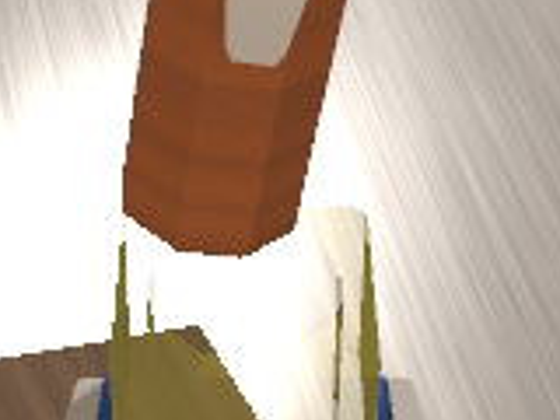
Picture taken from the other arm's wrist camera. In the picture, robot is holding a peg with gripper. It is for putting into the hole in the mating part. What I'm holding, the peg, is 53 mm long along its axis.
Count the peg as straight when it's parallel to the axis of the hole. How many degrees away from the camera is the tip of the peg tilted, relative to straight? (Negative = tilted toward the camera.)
-3°

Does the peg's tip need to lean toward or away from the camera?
It needs to lean away from the camera.

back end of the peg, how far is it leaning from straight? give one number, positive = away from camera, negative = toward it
+3°

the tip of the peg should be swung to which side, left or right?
right

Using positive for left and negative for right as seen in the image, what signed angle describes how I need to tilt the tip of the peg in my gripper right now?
-9°

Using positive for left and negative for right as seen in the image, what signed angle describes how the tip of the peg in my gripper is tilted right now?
9°

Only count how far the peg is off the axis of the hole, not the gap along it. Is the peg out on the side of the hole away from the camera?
Yes

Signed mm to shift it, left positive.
-4 mm

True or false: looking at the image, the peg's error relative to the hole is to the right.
False

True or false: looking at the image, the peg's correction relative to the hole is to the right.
True
